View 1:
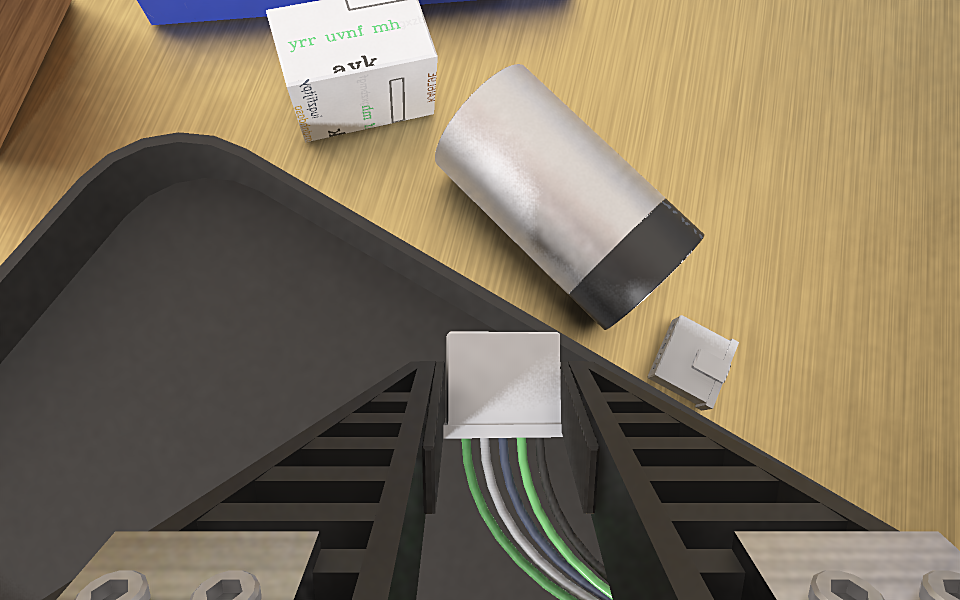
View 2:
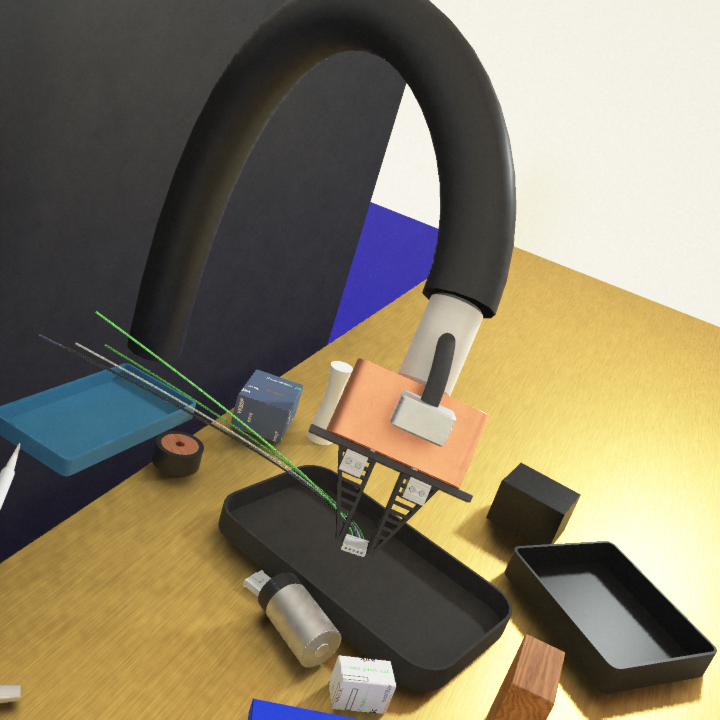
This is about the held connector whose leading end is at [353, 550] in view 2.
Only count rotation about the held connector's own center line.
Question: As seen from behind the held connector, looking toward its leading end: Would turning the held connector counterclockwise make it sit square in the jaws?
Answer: Yes
